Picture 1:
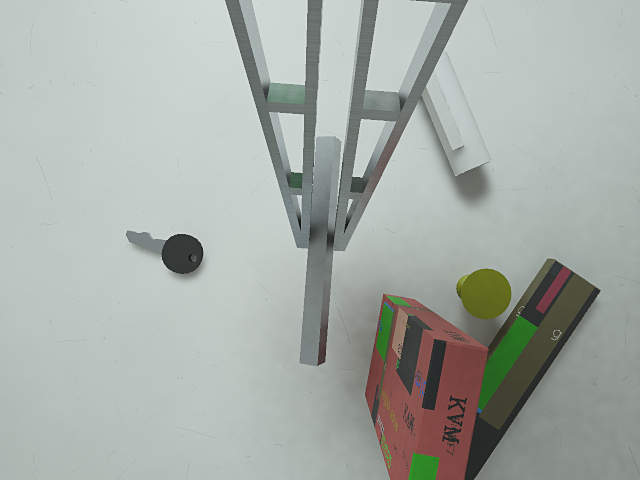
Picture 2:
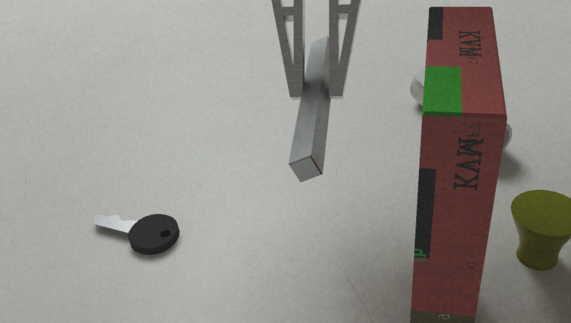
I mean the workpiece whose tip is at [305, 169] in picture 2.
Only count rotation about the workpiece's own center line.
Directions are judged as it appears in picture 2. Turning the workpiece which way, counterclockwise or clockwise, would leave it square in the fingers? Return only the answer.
clockwise

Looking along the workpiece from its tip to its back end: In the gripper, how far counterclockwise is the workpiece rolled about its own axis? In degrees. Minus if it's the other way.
24

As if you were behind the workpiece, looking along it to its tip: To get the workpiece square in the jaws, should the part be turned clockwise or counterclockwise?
counterclockwise
